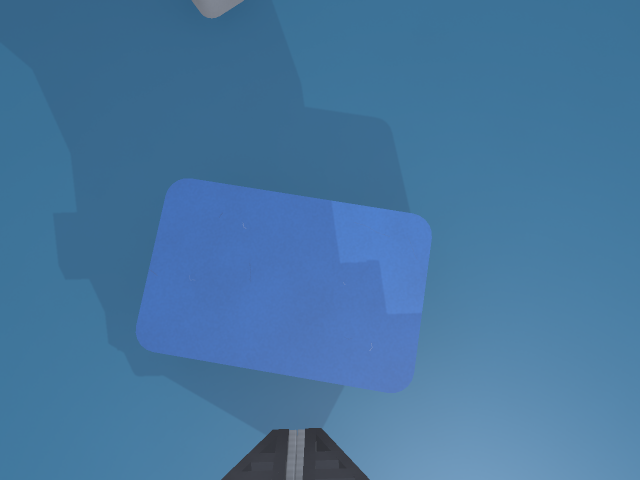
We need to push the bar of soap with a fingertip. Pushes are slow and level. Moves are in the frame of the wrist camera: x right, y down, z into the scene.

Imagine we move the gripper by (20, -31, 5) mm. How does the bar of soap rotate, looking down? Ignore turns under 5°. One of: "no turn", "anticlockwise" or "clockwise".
anticlockwise

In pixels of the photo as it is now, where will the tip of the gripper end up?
(366, 336)

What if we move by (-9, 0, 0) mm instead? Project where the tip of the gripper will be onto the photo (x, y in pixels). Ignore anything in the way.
(269, 445)
